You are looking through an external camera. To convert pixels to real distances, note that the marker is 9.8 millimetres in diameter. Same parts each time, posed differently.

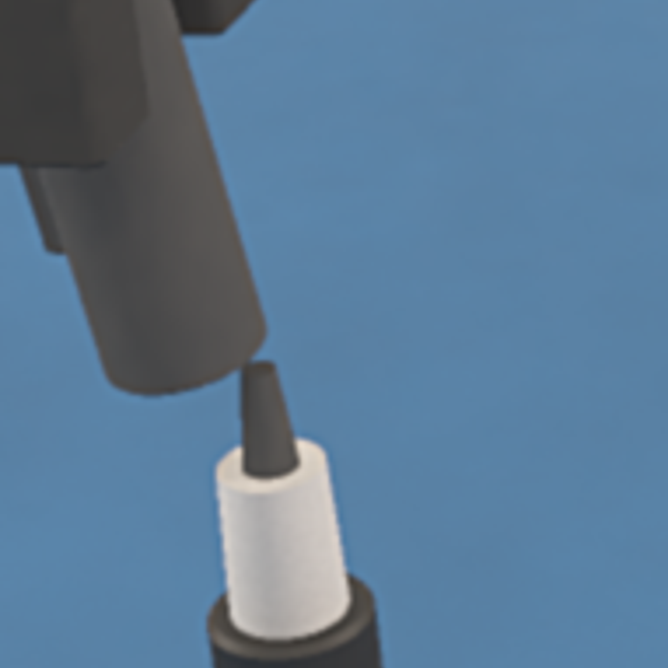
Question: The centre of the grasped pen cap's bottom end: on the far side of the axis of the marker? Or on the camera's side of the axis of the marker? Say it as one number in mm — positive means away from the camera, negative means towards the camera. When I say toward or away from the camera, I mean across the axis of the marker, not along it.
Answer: 3
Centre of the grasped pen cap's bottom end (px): (187, 352)
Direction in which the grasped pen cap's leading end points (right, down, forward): [0.21, 0.89, 0.41]
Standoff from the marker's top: 1 mm

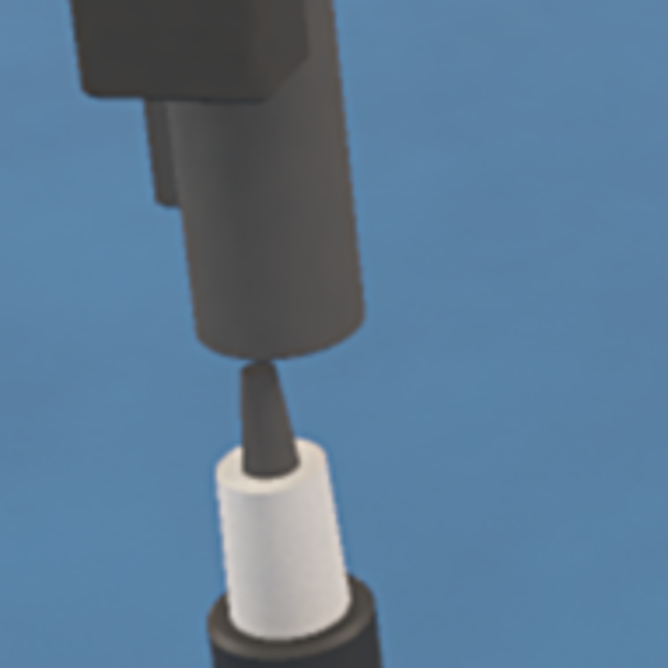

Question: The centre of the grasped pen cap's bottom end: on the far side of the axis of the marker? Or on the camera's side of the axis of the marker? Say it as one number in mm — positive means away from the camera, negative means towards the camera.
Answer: -1
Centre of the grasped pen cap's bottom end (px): (280, 325)
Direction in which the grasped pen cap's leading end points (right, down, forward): [0.07, 0.94, 0.35]
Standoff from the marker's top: 4 mm

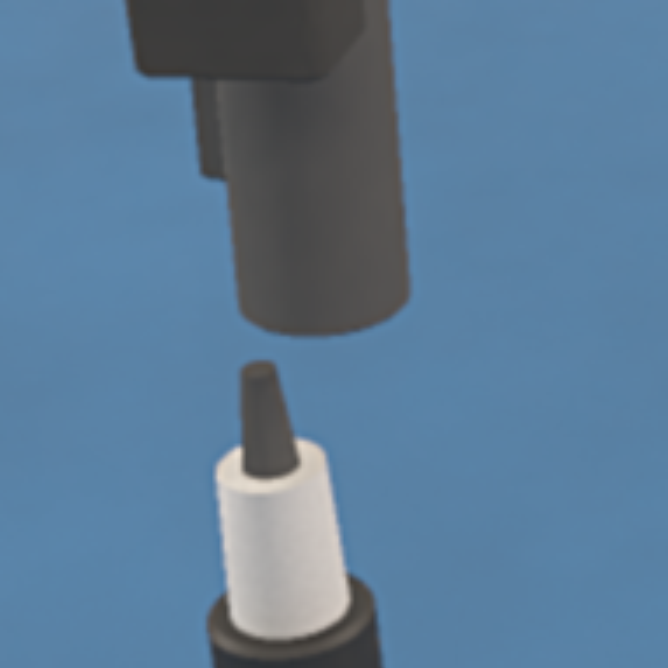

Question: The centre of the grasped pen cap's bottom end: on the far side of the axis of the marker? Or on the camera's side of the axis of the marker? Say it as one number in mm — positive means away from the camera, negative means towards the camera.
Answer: -4
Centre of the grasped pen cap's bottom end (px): (324, 301)
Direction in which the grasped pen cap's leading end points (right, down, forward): [0.05, 0.93, 0.36]
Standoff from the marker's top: 7 mm

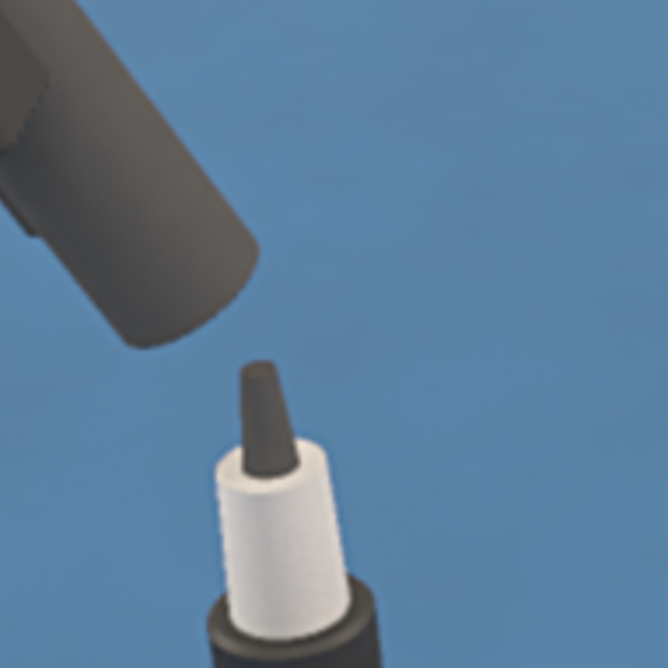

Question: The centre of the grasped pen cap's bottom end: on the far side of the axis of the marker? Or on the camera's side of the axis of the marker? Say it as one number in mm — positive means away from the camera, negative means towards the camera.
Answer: 7
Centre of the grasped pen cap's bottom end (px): (191, 293)
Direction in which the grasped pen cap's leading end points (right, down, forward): [0.51, 0.75, 0.42]
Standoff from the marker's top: 4 mm

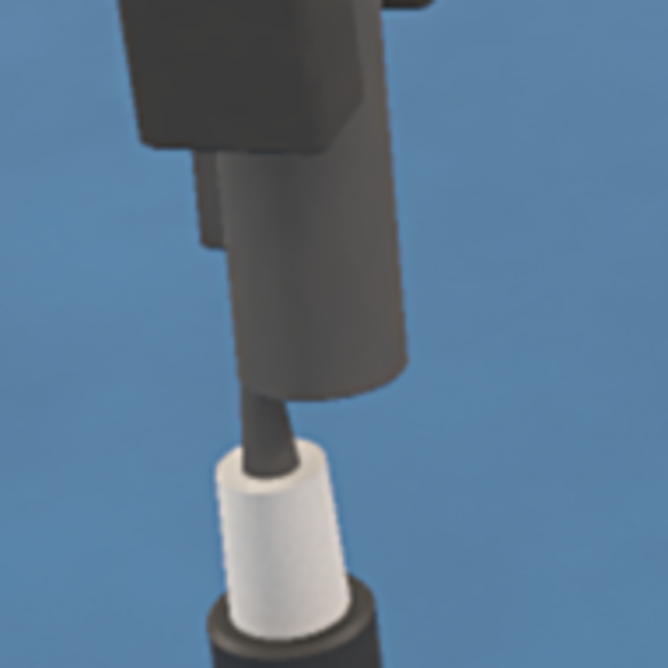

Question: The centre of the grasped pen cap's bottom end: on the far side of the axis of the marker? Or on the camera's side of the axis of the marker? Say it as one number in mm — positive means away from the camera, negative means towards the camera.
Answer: -4
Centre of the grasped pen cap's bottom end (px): (323, 370)
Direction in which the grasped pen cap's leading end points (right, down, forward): [0.06, 0.96, 0.28]
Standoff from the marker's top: 1 mm

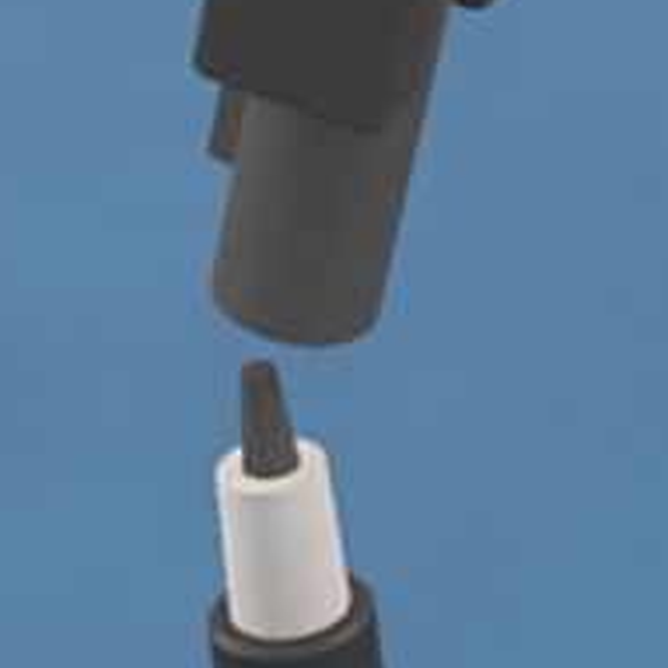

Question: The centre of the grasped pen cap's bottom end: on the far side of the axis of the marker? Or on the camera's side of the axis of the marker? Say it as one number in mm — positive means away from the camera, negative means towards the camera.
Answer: -2
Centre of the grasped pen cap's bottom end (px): (294, 301)
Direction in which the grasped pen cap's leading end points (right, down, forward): [-0.22, 0.87, 0.44]
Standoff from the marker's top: 6 mm

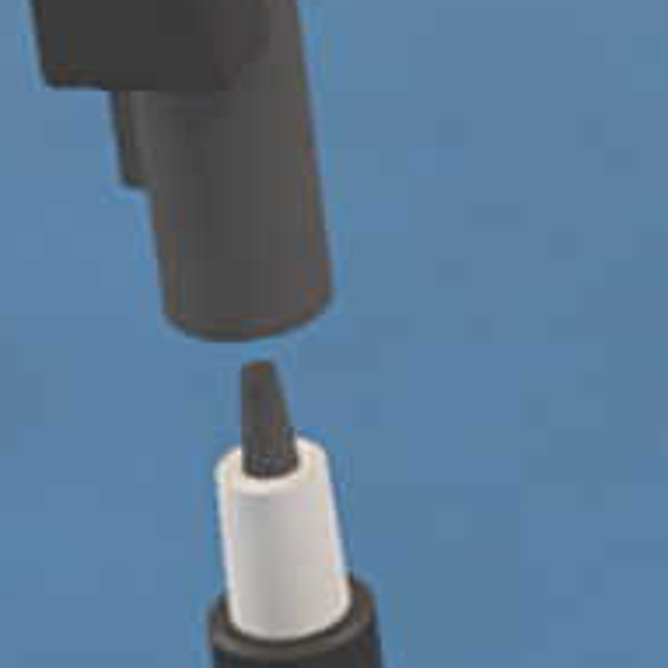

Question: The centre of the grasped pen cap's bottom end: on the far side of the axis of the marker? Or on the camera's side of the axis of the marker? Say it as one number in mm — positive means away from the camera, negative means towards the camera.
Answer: 0
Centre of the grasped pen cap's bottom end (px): (249, 304)
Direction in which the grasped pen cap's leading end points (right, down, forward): [0.08, 0.92, 0.38]
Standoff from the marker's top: 6 mm

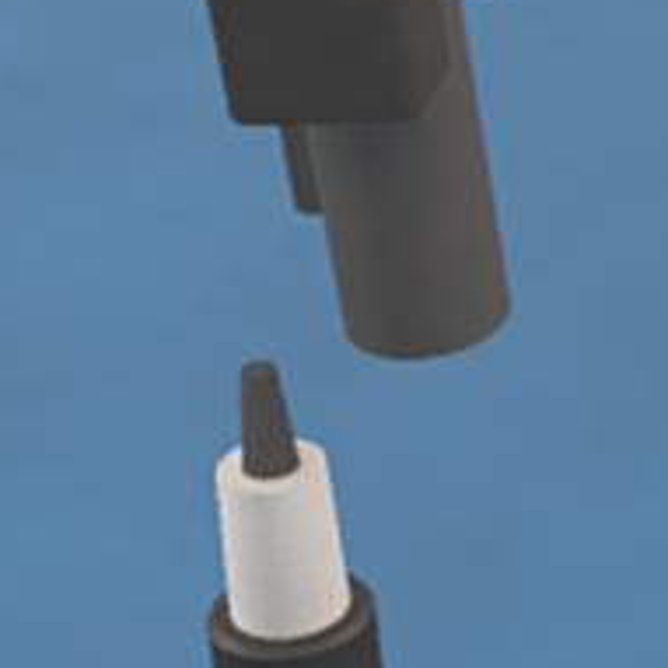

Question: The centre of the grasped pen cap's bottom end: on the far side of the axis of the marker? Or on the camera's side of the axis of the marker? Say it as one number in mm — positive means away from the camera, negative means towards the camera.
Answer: 0
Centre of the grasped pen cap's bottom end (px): (428, 319)
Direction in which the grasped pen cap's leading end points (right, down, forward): [0.14, 0.91, 0.40]
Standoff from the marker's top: 2 mm
